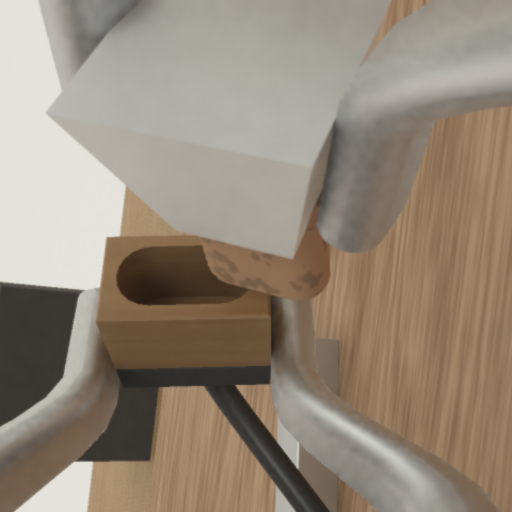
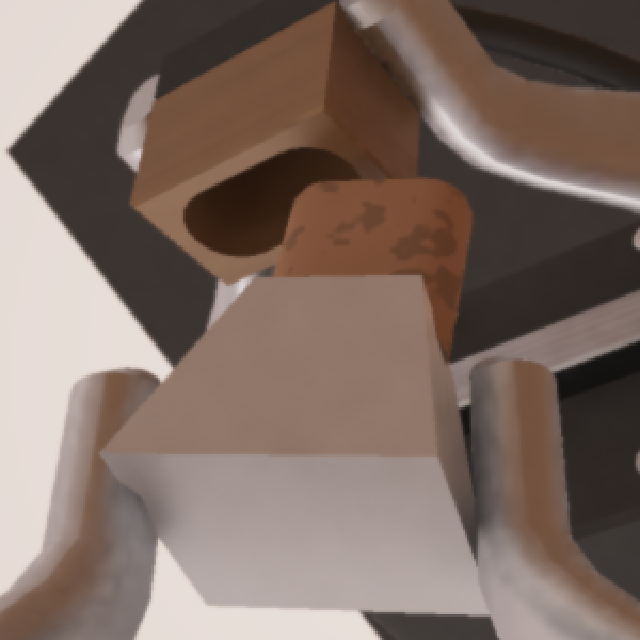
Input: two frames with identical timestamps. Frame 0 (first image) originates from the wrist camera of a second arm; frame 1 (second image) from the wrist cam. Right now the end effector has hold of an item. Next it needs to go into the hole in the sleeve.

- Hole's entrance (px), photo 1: (185, 274)
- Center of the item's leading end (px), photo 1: (268, 270)
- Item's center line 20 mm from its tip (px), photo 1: (249, 171)
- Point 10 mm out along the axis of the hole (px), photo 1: (178, 234)
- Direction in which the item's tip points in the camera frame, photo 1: [0.11, 0.57, 0.82]
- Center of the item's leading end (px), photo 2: (383, 207)
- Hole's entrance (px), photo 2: (271, 204)
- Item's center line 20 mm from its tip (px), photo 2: (346, 372)
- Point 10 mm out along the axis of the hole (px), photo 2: (261, 278)
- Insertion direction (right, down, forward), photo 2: [0.01, -0.79, 0.61]
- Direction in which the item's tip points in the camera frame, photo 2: [0.12, -0.80, 0.58]
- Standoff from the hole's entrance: 4.6 mm
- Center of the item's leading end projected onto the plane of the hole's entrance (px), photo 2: (385, 173)
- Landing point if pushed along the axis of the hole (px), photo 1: (268, 287)
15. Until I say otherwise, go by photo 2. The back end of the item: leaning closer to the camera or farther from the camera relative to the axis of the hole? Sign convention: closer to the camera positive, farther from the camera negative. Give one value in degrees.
-3
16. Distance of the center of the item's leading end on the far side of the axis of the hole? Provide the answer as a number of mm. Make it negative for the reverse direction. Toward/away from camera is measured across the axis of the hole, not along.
-6.3
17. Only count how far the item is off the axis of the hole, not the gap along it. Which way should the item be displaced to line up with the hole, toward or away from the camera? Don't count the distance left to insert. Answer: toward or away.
away
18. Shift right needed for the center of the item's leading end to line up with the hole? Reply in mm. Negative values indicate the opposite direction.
-11.0
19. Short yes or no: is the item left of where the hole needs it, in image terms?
No
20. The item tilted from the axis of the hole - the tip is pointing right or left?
Right
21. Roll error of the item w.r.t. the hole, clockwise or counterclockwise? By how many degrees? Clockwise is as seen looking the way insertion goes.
23° clockwise
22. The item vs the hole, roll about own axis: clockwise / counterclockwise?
Clockwise
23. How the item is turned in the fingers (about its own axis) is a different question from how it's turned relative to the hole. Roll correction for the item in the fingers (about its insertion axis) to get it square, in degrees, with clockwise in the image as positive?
10°
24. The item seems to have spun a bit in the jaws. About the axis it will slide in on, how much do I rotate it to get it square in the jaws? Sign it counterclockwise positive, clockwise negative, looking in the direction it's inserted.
-10°
